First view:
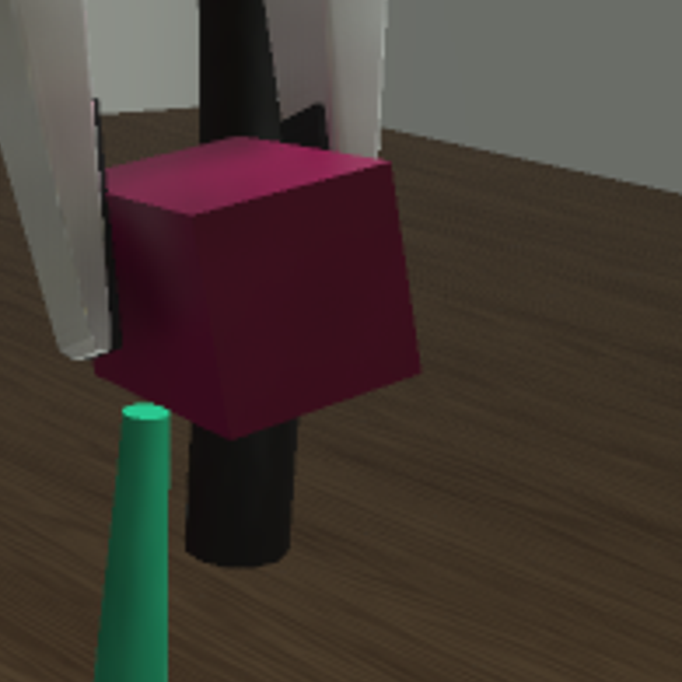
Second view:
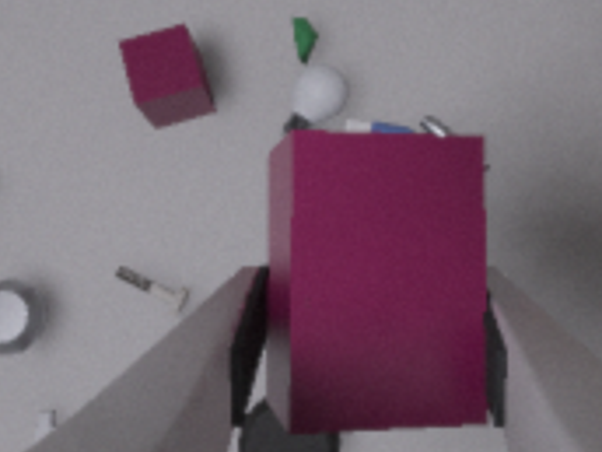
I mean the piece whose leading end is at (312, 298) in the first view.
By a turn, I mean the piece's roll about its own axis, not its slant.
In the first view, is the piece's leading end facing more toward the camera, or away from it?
Toward

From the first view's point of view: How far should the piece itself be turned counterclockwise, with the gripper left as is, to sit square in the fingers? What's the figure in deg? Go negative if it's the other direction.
-13
